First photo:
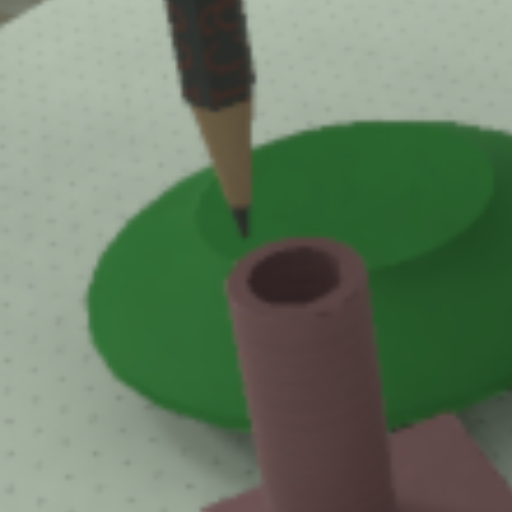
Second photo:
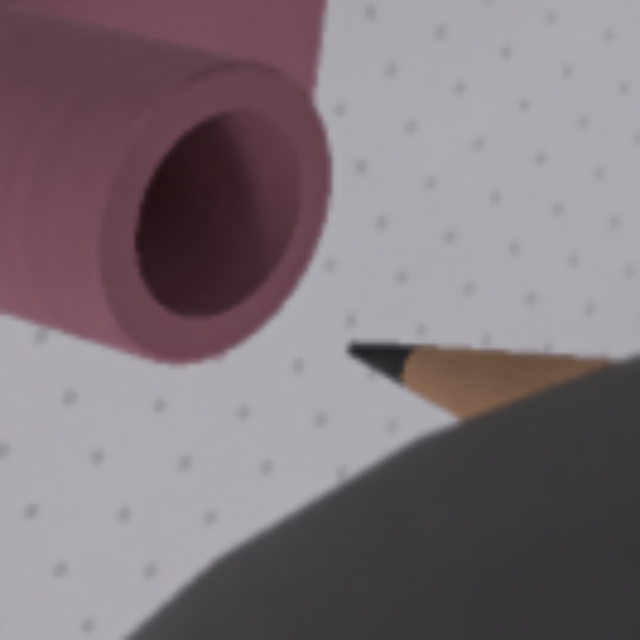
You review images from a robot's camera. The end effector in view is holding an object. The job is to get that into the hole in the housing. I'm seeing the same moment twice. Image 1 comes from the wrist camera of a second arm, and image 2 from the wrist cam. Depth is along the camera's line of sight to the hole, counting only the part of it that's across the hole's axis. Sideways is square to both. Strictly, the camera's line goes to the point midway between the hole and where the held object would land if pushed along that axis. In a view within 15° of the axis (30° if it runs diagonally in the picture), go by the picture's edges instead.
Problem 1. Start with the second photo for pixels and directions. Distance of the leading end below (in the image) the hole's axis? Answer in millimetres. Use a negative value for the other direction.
5.4
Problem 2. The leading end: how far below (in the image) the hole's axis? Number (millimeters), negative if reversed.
5.4
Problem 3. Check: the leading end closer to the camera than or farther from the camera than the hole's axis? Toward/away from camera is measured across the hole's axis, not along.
farther
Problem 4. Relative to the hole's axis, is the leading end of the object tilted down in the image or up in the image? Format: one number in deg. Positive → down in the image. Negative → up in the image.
0.0
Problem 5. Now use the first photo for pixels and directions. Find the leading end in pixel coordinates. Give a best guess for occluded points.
(245, 236)
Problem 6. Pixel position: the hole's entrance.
(295, 275)
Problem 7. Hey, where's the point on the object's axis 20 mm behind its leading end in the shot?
(221, 100)
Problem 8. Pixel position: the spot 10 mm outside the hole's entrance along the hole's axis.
(285, 213)
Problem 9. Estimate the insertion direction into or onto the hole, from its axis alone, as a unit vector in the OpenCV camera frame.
[0.10, 0.82, 0.56]
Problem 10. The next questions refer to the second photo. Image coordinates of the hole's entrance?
(221, 213)
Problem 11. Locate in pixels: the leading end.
(352, 348)
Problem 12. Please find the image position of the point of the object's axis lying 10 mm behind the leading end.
(481, 386)
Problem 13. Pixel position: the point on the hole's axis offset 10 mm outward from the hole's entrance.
(344, 246)
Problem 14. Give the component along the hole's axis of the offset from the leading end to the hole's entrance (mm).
10.0
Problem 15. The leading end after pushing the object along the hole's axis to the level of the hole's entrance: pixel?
(232, 312)
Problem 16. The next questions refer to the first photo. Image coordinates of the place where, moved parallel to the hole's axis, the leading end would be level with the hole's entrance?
(256, 299)
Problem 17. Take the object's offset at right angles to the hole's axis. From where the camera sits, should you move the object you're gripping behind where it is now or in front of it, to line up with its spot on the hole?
Behind
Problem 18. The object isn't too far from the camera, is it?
No, it isn't.
